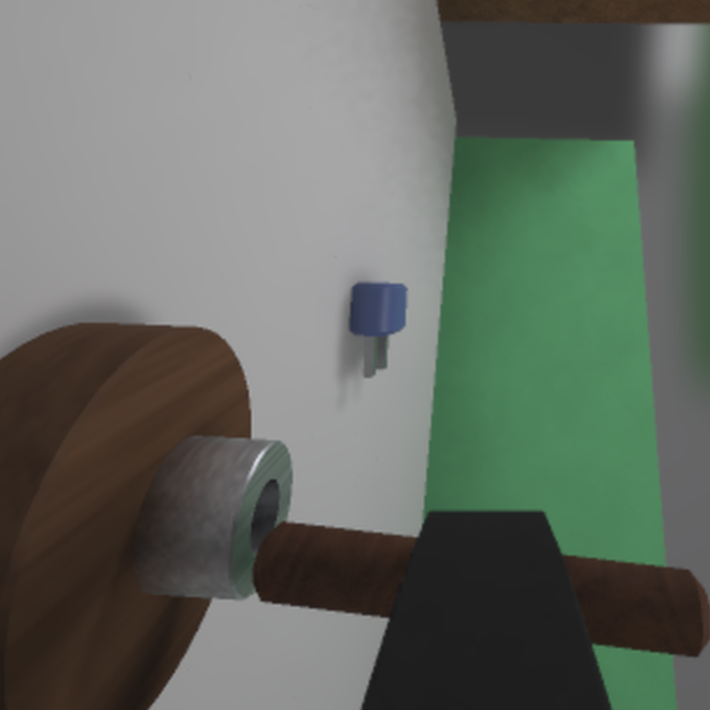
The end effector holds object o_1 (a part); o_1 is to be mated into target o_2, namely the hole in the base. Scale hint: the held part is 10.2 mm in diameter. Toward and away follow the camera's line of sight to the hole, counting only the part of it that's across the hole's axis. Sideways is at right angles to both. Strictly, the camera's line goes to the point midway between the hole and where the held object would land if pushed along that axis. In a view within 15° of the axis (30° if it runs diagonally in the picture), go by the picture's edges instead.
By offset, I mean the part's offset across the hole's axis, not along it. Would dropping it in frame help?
No

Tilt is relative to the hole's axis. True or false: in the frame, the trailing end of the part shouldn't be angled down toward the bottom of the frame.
True

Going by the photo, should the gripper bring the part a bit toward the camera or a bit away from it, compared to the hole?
A bit away from the camera, 2.5 mm.

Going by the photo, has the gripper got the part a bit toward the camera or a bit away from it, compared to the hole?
A bit toward the camera, 2.5 mm.
